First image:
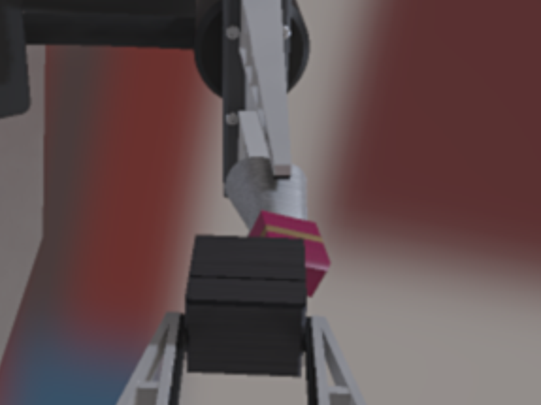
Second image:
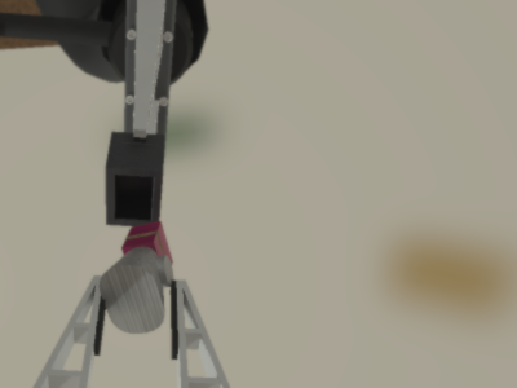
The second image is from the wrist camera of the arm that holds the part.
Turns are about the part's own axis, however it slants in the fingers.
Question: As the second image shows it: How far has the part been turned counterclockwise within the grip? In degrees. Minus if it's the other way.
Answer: 19
